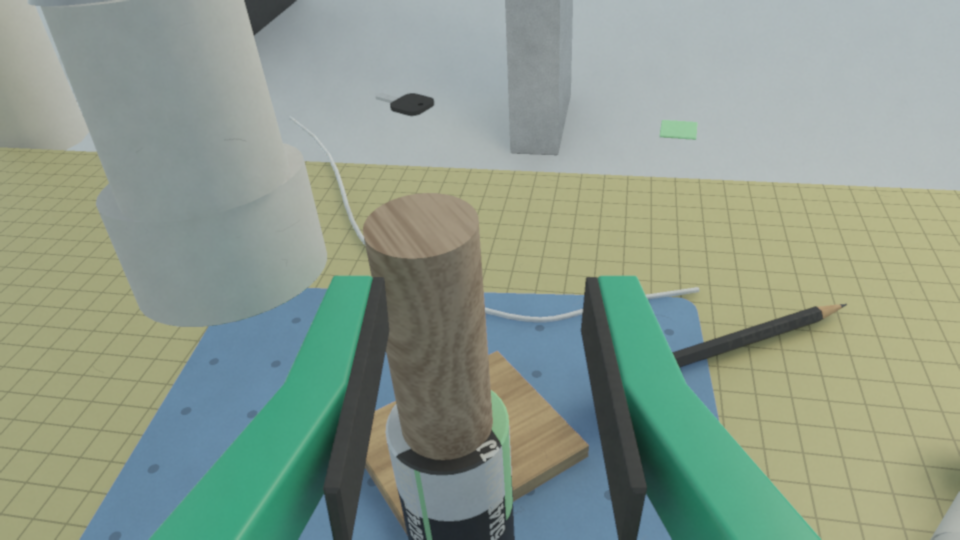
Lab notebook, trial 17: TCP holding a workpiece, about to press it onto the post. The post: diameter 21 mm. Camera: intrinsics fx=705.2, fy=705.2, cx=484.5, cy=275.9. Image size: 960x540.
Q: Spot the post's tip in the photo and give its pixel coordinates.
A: x=420, y=223

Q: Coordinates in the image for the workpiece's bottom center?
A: x=235, y=274

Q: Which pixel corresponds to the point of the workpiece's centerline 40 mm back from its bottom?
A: x=148, y=9

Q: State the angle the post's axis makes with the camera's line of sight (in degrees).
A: 57°

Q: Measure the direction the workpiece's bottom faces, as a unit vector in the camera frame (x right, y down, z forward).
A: [0.10, 0.85, 0.51]

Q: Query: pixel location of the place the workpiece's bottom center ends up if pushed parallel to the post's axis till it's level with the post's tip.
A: x=242, y=294

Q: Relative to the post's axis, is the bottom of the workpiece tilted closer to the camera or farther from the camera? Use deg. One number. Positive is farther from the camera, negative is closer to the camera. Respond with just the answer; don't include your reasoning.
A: -8

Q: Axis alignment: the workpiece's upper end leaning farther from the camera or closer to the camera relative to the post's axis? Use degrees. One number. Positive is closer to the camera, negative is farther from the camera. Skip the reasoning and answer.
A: -8

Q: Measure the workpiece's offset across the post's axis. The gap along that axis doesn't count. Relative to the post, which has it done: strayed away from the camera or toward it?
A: toward

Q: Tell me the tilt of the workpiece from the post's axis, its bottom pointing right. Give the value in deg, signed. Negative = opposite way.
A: 0

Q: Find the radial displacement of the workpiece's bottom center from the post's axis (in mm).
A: 33.2 mm
